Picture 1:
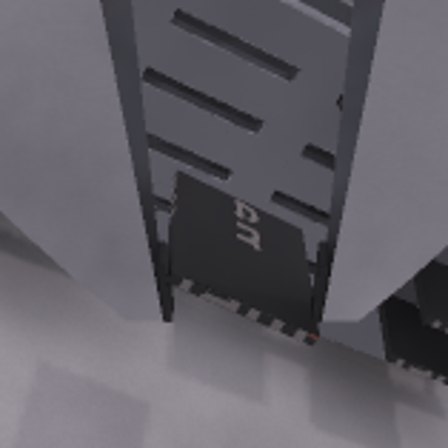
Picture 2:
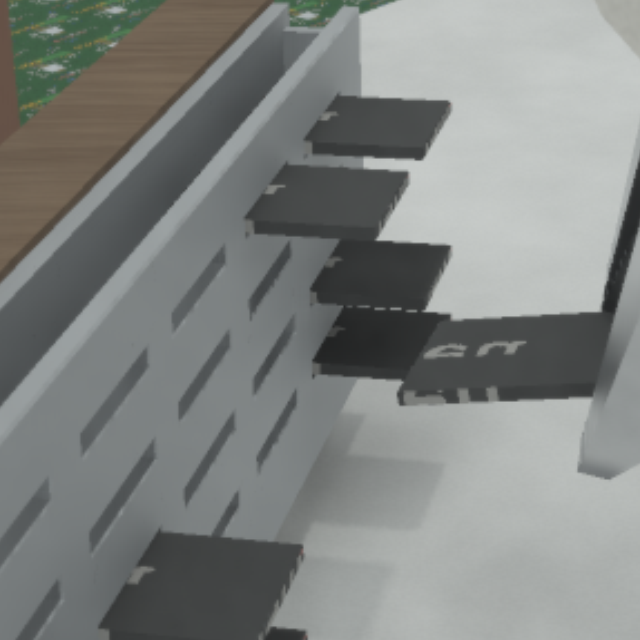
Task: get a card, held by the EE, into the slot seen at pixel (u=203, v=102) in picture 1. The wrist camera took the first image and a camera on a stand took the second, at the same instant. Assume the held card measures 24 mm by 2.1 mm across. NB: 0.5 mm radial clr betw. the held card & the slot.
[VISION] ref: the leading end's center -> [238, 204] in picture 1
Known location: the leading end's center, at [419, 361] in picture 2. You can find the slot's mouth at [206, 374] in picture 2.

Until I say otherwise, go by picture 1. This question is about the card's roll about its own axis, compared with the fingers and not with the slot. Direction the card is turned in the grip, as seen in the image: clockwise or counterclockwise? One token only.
clockwise
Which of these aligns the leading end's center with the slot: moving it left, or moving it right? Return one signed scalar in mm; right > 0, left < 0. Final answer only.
-6.8
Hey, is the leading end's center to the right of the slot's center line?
Yes
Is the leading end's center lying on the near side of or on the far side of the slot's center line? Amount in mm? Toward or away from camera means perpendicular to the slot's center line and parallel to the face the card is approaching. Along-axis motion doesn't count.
Far side, 2.3 mm
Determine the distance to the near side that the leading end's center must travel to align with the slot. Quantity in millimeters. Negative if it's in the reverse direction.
2.3
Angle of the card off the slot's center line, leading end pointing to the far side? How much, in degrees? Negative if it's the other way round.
9.5
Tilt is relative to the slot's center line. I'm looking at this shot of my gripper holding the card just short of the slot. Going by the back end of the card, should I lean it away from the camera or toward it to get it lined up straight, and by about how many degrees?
Away from the camera, 9.5°
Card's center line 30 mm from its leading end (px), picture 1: [243, 302]
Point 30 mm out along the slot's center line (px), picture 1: [198, 197]
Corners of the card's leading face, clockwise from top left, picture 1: [178, 169], [302, 228], [296, 238], [172, 179]
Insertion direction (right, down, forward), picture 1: [0.00, -0.68, 0.73]
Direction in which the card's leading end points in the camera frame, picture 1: [-0.03, -0.55, 0.83]
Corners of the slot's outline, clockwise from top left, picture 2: [230, 327], [231, 347], [180, 424], [178, 404]
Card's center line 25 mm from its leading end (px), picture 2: [597, 352]
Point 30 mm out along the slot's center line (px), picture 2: [419, 391]
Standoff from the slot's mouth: 28.6 mm
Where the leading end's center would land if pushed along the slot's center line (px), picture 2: [220, 347]
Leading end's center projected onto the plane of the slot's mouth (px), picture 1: [238, 113]
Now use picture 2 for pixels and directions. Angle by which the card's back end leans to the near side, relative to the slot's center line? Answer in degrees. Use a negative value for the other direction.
6.8
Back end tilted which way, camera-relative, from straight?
Toward the camera.
